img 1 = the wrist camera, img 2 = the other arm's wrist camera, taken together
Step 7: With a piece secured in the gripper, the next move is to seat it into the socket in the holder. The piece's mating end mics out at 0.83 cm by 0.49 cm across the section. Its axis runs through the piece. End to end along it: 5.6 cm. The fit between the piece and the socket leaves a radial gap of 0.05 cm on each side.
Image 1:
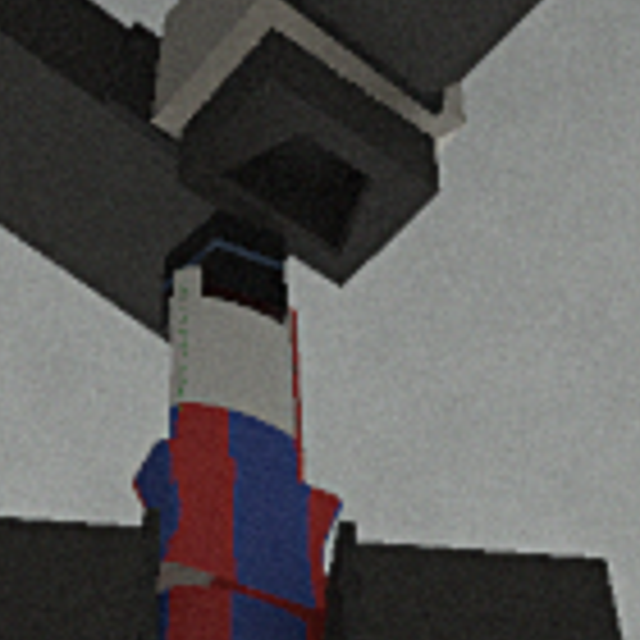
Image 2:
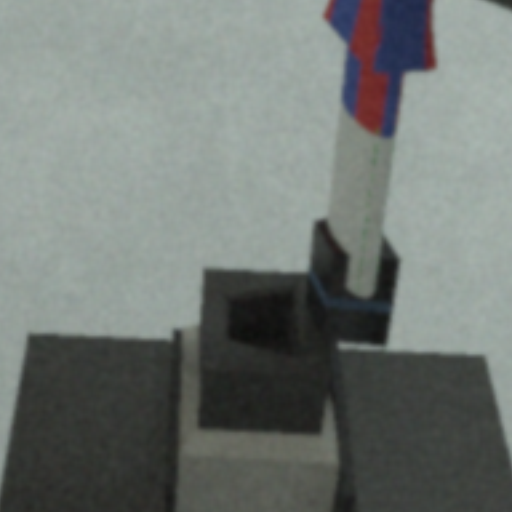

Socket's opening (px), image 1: [307, 187]
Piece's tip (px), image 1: [235, 247]
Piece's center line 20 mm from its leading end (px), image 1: [237, 444]
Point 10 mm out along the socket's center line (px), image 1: [306, 277]
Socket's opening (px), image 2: [263, 318]
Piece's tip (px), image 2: [341, 321]
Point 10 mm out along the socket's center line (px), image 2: [274, 216]
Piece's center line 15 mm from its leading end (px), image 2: [362, 158]
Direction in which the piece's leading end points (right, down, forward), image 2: [-0.01, 0.84, 0.54]
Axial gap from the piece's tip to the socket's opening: 0.8 mm
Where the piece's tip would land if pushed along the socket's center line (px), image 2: [340, 329]
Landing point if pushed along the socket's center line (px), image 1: [235, 240]
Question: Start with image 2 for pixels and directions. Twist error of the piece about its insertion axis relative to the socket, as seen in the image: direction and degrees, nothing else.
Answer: counterclockwise 12°
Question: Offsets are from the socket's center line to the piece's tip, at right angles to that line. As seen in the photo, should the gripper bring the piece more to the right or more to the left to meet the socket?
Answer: It should bring it more to the left.
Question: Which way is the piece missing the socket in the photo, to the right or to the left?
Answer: It's missing it to the right.
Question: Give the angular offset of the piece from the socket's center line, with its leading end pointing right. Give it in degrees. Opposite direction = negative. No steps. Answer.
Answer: 1
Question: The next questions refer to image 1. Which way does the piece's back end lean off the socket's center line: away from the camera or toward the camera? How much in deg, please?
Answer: 0°
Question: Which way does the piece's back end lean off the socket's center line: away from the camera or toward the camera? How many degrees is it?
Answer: 0°
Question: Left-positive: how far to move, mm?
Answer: -4.6 mm
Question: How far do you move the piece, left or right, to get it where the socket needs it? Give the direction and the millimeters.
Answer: 4.6 mm right
